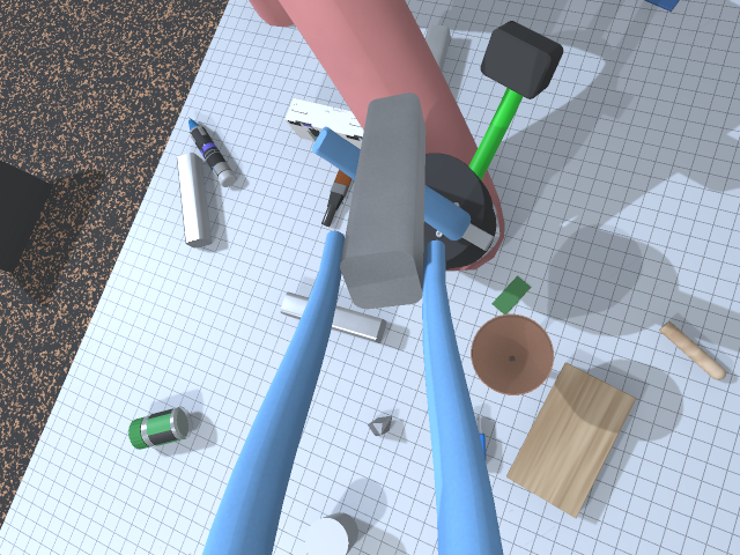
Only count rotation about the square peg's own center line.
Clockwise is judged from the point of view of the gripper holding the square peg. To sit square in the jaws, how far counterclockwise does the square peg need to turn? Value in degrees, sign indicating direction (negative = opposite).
-17
